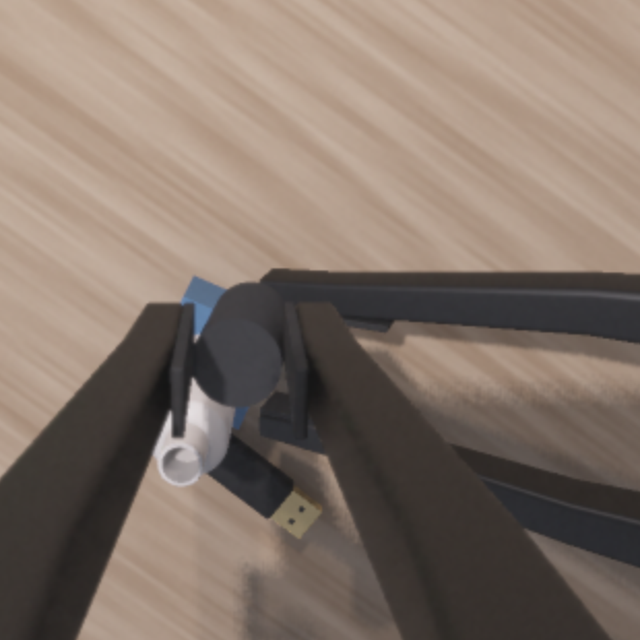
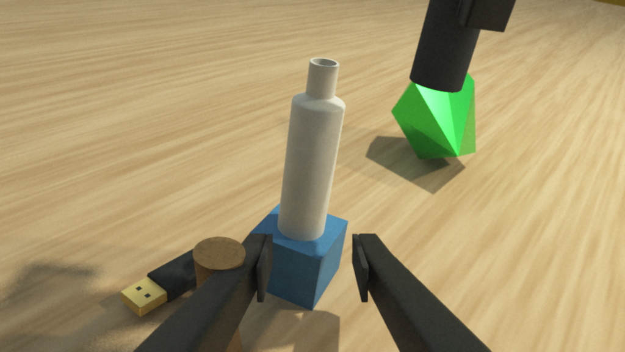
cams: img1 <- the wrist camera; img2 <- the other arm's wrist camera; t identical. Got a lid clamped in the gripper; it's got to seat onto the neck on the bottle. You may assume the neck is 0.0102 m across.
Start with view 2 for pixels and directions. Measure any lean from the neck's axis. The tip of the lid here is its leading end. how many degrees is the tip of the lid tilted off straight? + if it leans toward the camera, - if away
+2.0°
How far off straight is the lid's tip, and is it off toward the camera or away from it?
2.0°, toward the camera
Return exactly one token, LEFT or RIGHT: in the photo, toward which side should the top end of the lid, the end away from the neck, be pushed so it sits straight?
LEFT
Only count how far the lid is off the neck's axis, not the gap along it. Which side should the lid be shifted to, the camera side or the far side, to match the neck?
The far side, 9.7 mm.
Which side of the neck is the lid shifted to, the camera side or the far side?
The camera side, 9.7 mm.
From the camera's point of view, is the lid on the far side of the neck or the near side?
The near side
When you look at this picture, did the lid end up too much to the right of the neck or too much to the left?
right
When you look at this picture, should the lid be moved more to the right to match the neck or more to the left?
left
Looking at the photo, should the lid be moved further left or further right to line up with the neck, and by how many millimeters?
Further left, 36.2 mm
